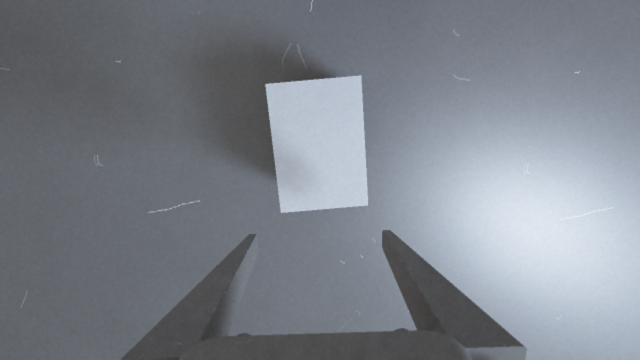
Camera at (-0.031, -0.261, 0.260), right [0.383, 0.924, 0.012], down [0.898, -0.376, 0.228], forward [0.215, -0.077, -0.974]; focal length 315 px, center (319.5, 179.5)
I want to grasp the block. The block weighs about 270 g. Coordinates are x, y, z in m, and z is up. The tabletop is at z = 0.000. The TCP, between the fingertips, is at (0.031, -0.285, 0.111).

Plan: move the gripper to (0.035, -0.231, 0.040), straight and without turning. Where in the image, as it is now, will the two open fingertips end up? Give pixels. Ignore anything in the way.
(346, 177) and (434, 175)

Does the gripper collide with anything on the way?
Yes
